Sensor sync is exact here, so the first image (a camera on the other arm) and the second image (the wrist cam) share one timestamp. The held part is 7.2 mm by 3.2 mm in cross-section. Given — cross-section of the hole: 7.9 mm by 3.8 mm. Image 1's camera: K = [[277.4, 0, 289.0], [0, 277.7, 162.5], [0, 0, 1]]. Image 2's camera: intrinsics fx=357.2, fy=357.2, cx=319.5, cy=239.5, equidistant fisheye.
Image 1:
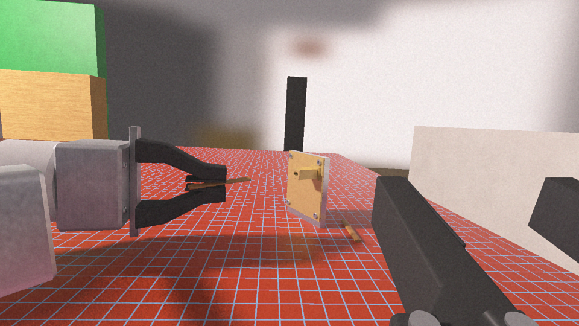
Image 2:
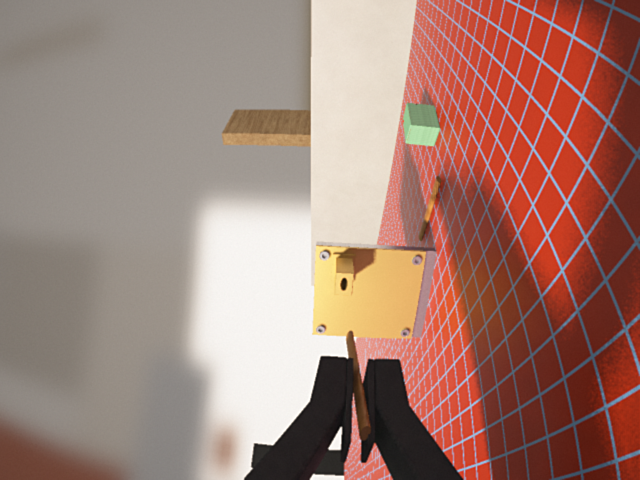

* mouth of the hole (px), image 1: (295, 173)
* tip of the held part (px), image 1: (249, 178)
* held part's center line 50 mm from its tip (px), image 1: (193, 186)
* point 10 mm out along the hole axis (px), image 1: (287, 174)
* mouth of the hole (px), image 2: (344, 284)
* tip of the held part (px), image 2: (349, 337)
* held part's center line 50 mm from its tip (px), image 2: (363, 423)
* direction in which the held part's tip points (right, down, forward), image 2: [-0.02, -0.32, 0.95]
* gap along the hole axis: 51 mm
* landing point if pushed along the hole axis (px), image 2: (346, 286)
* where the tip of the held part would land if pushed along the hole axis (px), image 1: (294, 175)
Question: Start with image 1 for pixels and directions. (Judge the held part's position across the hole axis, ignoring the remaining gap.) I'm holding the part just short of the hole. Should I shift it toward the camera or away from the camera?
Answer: I should shift it toward the camera.
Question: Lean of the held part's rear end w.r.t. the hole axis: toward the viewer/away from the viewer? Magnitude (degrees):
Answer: away, 1.0 degrees
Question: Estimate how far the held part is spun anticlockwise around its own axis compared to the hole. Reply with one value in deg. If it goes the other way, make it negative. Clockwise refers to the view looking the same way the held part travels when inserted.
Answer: -6.2
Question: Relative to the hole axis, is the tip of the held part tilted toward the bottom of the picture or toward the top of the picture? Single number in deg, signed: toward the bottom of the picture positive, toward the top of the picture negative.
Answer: -3.4
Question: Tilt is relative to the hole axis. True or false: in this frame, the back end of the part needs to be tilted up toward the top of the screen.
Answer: True
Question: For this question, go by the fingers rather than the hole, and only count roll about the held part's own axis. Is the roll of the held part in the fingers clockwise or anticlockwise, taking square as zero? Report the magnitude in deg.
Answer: clockwise, 6.2 degrees
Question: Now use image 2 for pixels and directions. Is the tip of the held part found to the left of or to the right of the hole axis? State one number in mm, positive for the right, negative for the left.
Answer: 1
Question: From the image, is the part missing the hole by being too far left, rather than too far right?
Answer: No
